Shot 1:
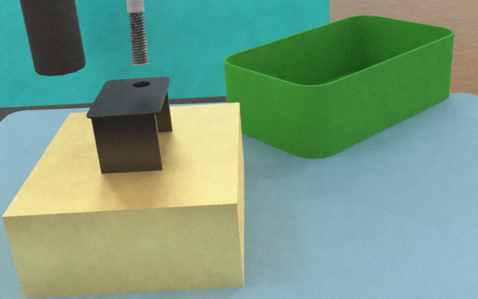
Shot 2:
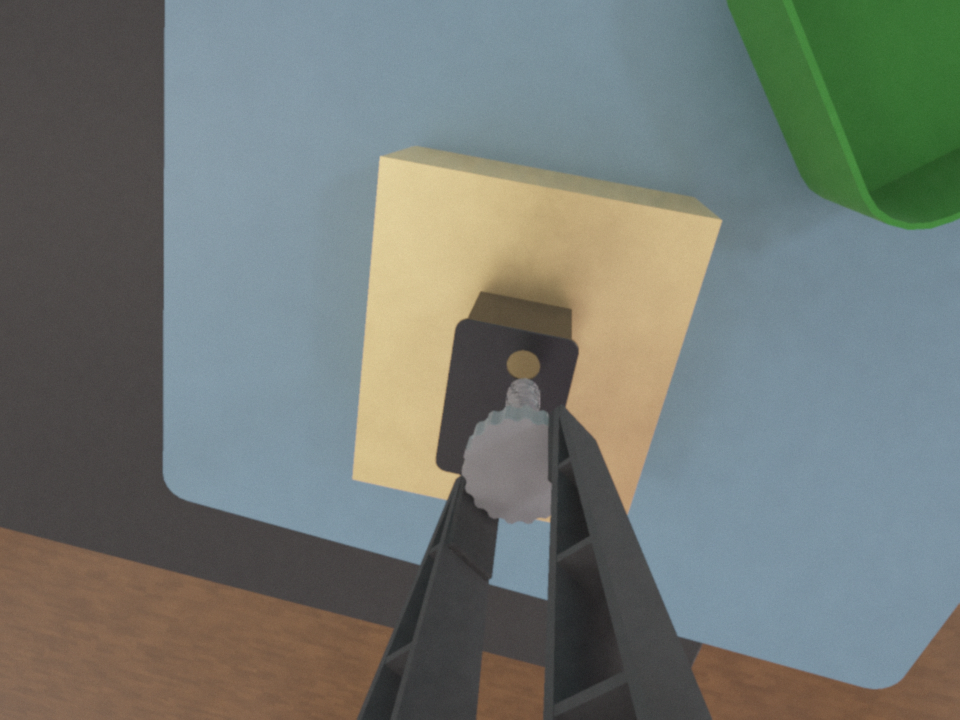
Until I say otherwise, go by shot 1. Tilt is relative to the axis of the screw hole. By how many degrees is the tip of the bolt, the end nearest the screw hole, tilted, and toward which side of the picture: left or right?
3° to the left
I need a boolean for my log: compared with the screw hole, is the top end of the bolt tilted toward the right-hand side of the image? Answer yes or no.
yes
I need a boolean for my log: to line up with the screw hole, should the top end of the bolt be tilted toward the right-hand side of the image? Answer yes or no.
no
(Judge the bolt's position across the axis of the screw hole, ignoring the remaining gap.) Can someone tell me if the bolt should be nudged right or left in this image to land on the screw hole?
It should be nudged left.
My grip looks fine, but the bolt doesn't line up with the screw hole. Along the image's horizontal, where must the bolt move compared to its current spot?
To the left of it.
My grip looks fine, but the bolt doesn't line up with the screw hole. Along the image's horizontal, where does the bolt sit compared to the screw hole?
To the right of it.
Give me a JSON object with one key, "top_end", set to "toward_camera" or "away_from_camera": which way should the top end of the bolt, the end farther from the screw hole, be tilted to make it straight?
{"top_end": "toward_camera"}
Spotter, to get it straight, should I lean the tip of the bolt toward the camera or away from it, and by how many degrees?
Away from the camera, 11°
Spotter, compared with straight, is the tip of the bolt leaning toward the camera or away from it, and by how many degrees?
Toward the camera, 11°
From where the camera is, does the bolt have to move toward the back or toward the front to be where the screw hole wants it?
back
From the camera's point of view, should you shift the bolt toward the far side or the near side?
The far side
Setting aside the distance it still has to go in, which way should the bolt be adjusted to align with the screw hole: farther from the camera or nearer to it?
Farther
